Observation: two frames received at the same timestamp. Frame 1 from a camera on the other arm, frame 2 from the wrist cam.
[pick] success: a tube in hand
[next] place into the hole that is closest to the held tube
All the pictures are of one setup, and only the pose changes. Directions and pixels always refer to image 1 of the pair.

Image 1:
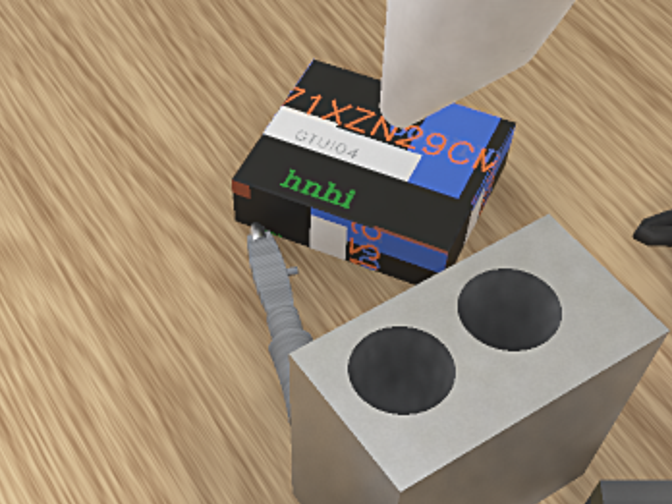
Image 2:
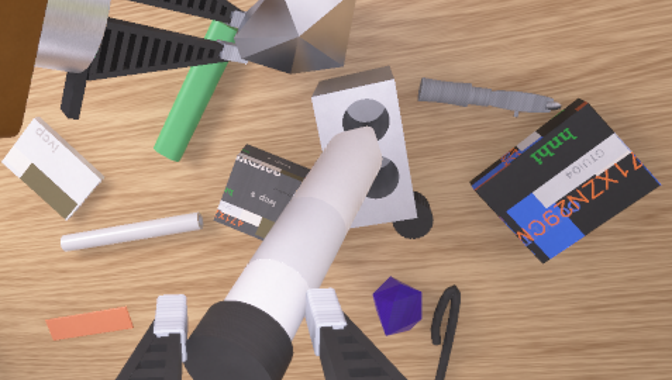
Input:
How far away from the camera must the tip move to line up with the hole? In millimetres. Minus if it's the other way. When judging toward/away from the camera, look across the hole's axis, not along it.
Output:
4

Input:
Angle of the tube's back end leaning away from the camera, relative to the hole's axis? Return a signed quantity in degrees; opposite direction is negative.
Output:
-5

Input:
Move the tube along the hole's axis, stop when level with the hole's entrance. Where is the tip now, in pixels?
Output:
[366, 379]

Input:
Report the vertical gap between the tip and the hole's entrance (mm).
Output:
62 mm

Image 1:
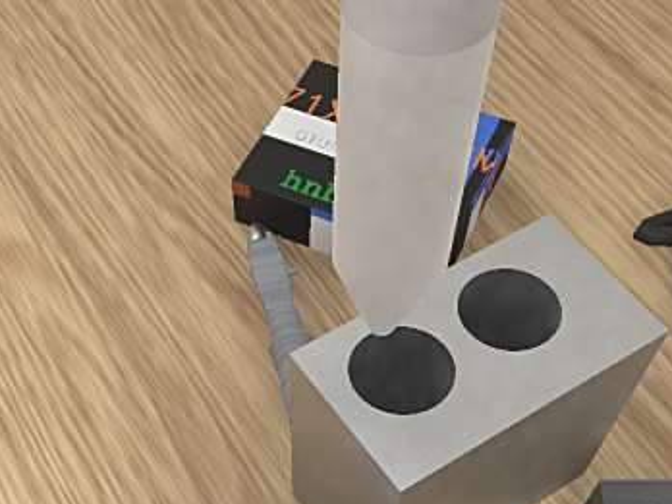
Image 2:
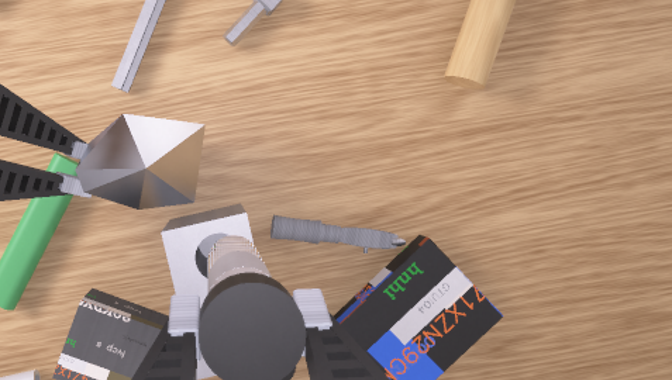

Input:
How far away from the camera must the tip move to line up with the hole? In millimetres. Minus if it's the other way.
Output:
-3

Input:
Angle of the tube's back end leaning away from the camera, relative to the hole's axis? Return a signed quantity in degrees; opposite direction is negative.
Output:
0

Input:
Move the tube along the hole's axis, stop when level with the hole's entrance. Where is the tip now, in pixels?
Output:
[377, 355]

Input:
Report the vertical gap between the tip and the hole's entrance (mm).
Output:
9 mm

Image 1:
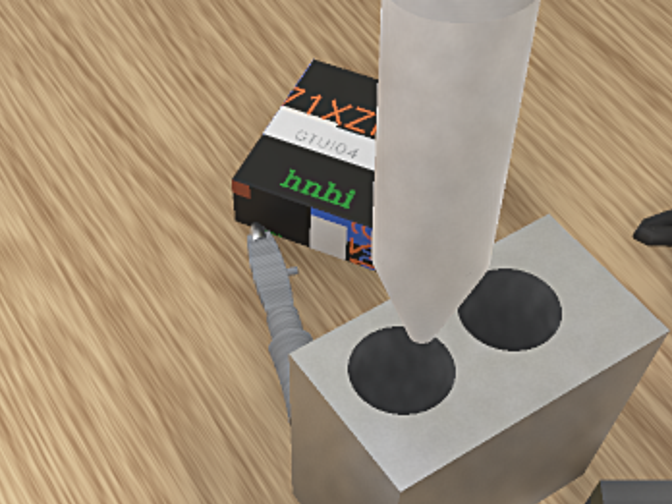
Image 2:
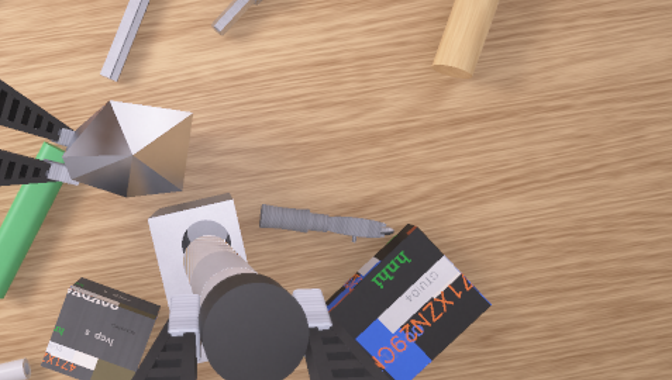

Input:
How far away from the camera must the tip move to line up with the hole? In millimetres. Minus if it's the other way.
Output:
-1

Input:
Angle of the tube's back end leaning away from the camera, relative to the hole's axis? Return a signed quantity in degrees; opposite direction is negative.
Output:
5

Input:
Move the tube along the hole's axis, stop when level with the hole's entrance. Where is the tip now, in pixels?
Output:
[414, 368]

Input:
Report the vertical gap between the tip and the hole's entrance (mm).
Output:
11 mm

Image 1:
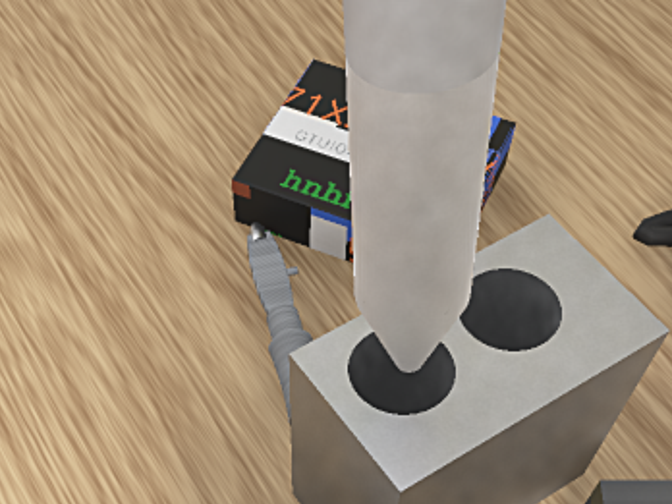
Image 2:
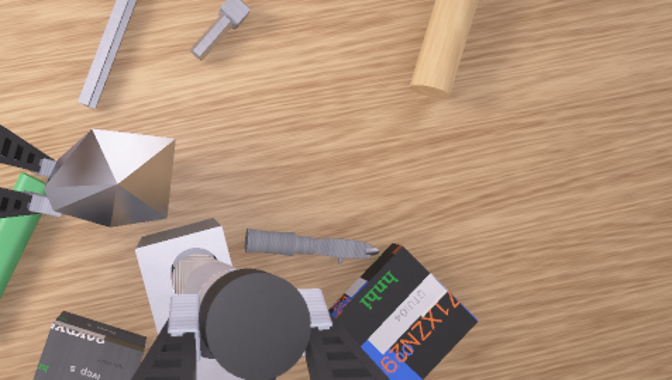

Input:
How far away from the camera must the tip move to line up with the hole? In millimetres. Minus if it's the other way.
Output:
2

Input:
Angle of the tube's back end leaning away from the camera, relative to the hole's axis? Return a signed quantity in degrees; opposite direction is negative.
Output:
3

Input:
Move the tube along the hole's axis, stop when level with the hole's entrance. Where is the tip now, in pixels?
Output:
[406, 376]

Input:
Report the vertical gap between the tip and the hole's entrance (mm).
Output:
5 mm

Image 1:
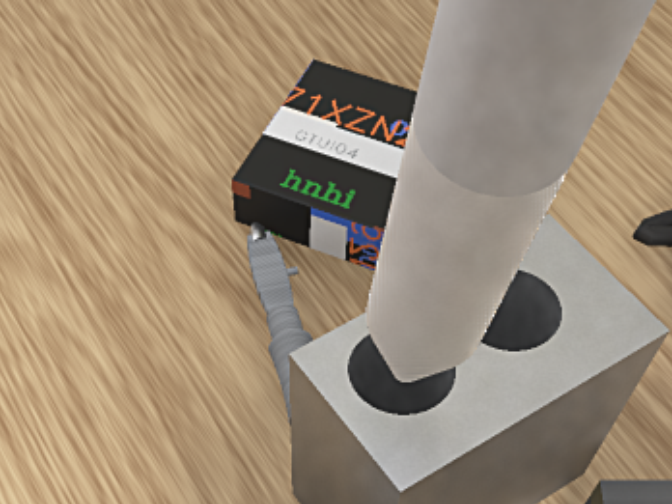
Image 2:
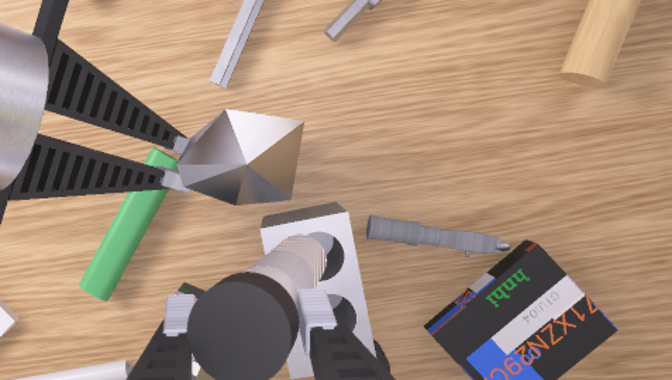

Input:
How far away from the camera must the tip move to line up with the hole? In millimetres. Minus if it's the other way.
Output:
7

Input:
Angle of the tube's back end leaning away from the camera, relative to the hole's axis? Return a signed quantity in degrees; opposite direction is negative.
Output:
-8

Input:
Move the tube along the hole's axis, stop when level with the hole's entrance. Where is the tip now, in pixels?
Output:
[401, 395]

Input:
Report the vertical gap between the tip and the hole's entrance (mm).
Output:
8 mm
